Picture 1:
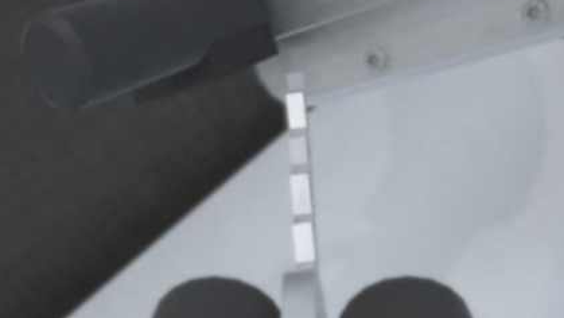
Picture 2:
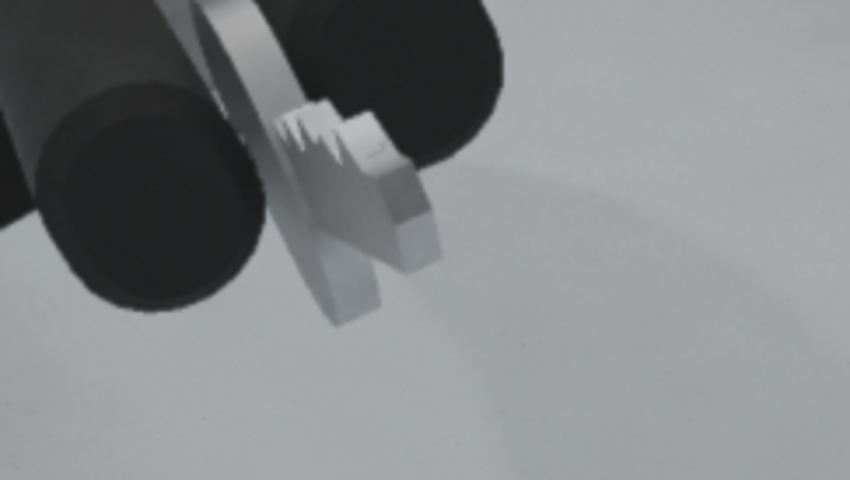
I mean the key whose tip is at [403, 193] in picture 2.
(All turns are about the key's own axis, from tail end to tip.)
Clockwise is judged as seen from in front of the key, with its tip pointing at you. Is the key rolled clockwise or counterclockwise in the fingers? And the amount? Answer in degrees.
6.4° clockwise
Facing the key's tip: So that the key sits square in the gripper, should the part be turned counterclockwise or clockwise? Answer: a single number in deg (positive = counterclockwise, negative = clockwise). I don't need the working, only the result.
6.4
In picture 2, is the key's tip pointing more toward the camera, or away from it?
Toward
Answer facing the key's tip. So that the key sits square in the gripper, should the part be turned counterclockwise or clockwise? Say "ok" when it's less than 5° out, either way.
Counterclockwise
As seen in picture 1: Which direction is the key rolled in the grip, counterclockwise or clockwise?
Counterclockwise
